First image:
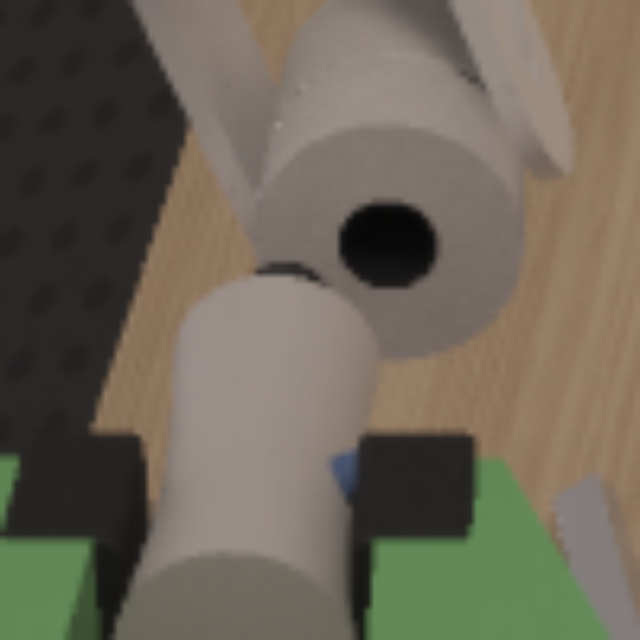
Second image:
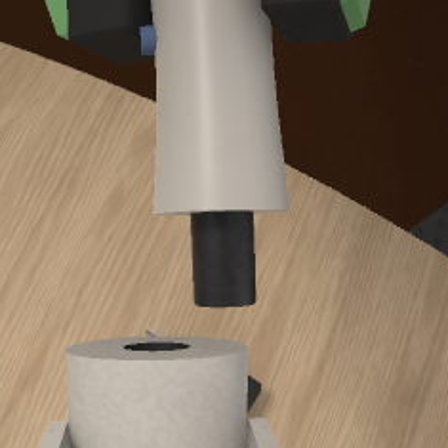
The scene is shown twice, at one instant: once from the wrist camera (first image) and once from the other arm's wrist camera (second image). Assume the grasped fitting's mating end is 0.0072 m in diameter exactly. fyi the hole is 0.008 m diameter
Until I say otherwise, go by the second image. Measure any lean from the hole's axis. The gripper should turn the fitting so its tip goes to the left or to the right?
So the tip goes to the left.
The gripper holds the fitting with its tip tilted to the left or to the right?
The tip is tilted to the right.
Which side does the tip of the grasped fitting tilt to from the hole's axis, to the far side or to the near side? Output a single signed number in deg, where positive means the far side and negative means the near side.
2
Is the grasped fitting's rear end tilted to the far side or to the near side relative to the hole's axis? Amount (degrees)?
2° to the near side
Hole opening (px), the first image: x=388, y=245
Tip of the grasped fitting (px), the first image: x=286, y=300
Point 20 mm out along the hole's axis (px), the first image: x=373, y=378
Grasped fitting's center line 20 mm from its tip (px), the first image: x=267, y=428
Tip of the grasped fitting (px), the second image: x=225, y=304
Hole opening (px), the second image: x=156, y=346
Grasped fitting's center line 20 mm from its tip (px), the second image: x=218, y=132
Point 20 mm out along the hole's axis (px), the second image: x=153, y=176
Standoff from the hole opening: 0.0050 m
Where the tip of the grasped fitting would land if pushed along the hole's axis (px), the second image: x=225, y=346
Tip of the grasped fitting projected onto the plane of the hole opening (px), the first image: x=291, y=269
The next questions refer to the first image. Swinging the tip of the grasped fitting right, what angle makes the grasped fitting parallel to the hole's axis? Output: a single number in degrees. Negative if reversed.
0
